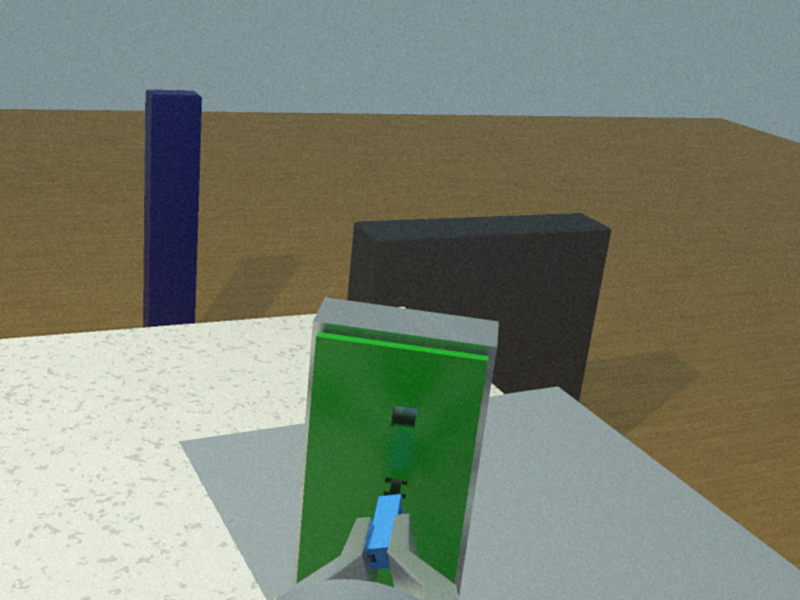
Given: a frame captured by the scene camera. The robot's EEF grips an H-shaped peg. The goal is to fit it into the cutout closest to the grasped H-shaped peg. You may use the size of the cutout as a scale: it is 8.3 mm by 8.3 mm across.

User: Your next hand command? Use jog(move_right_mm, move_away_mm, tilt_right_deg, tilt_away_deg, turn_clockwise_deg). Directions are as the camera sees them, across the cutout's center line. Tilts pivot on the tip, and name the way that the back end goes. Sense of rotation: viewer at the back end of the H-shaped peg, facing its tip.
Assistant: jog(-0.1, -0.9, -1, 1, 16)
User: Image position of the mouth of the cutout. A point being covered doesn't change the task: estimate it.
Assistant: (395, 488)
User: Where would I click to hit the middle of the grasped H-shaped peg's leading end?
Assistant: (391, 505)
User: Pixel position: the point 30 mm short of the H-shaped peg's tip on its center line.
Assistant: (382, 552)
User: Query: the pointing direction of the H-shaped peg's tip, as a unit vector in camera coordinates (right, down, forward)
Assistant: [0.10, -0.33, 0.94]
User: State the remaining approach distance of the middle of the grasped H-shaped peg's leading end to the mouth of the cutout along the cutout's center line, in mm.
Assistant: 10 mm
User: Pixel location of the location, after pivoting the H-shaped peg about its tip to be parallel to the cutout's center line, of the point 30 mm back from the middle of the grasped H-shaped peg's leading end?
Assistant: (381, 553)
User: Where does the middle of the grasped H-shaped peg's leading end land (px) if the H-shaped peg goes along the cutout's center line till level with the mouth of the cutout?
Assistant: (395, 490)
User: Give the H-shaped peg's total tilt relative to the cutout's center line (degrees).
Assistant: 1.4°
